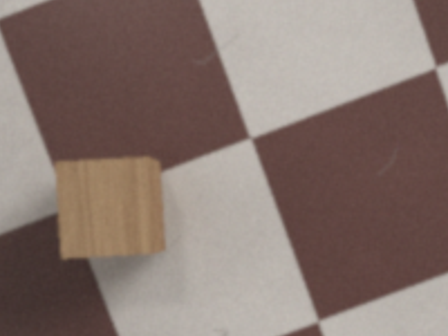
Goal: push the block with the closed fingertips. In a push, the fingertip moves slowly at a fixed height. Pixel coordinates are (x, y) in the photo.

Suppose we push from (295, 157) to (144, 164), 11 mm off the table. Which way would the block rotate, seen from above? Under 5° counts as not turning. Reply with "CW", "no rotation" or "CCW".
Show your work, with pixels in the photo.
In the photo, it goes mostly left.
The center of mass is at (113, 208).
The push's line passes above the center of mass.
Pushing left, above the center of mass, turns it counterclockwise.
Answer: CCW
